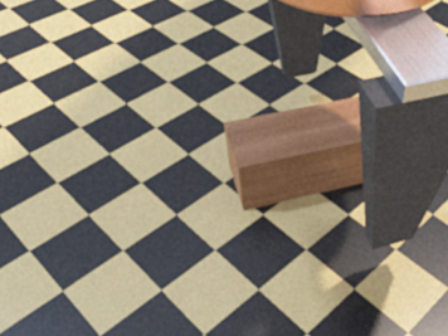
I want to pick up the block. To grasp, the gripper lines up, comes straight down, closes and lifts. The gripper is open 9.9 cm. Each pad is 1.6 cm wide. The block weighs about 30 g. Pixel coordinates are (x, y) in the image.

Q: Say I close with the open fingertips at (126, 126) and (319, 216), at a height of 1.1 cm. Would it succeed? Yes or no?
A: No
